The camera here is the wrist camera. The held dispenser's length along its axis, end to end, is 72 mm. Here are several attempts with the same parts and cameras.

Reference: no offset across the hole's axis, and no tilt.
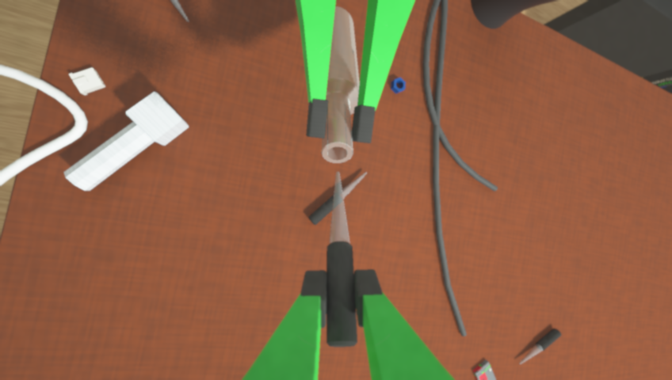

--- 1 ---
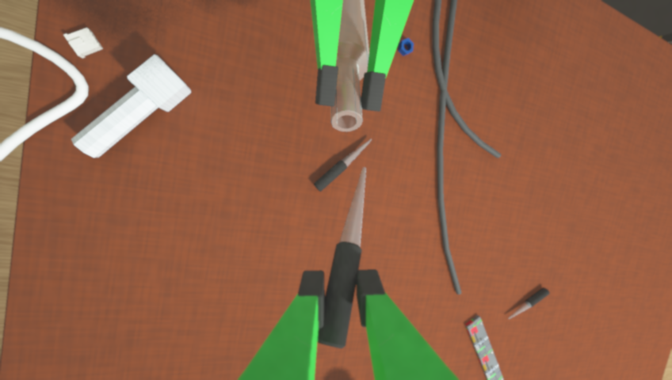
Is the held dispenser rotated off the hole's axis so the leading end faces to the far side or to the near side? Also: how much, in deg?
far side, 1.9°

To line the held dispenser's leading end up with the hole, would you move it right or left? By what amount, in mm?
left, 7.2 mm

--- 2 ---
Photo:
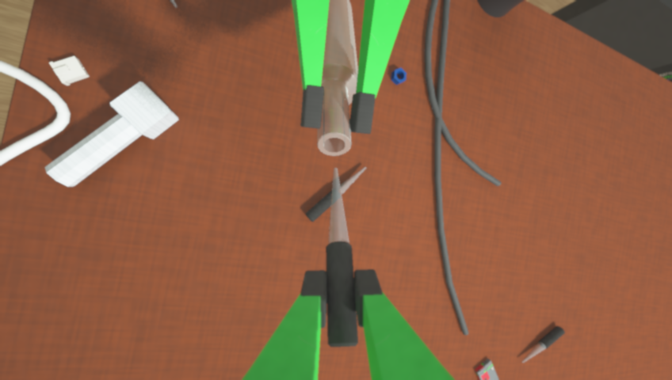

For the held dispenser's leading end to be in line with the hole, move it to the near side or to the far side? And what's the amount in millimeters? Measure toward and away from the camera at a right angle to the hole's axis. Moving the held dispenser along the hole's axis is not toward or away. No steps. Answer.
near side, 6.4 mm

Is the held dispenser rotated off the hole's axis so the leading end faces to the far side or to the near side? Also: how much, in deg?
near side, 3.2°

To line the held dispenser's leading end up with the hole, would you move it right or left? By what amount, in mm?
left, 0.3 mm

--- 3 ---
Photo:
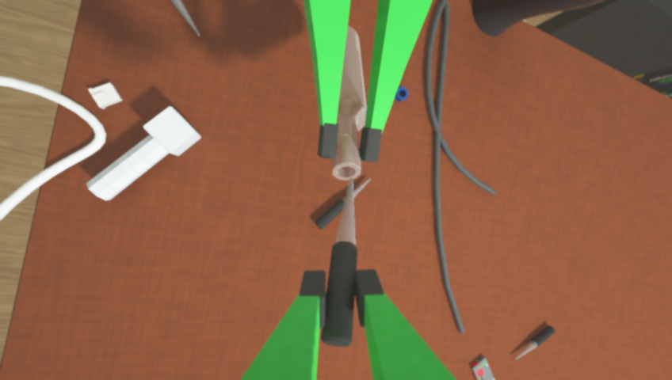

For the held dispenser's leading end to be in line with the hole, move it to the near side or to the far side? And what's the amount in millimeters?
far side, 9.4 mm

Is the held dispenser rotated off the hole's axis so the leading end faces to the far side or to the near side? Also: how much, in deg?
far side, 7.1°

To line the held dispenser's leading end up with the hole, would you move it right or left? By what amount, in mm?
left, 2.3 mm
